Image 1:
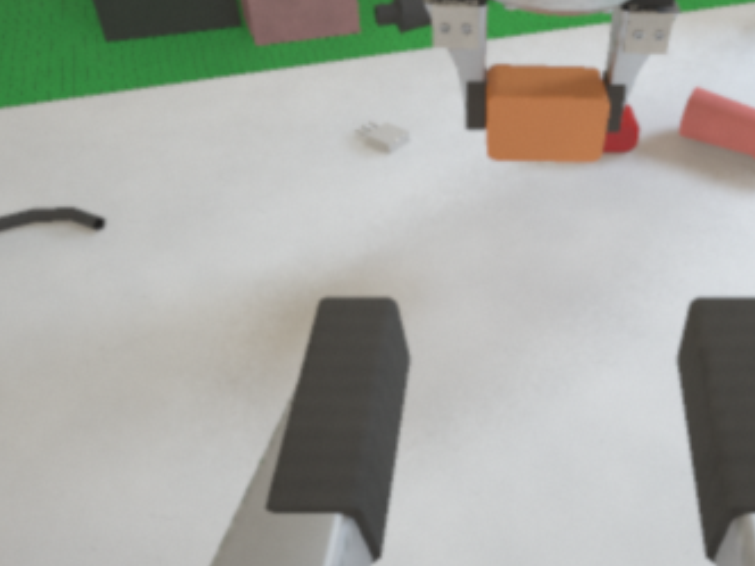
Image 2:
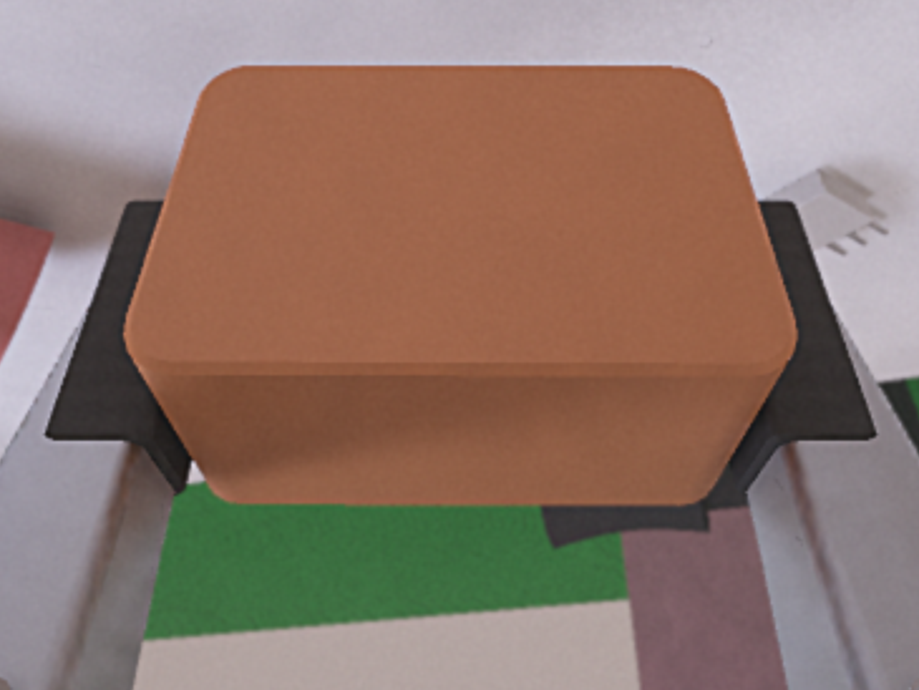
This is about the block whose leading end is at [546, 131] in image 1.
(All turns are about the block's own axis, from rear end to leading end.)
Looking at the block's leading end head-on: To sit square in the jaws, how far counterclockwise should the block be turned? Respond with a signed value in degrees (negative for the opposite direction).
0.2
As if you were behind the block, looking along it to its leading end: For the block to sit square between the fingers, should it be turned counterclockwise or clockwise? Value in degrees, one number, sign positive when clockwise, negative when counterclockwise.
0.2
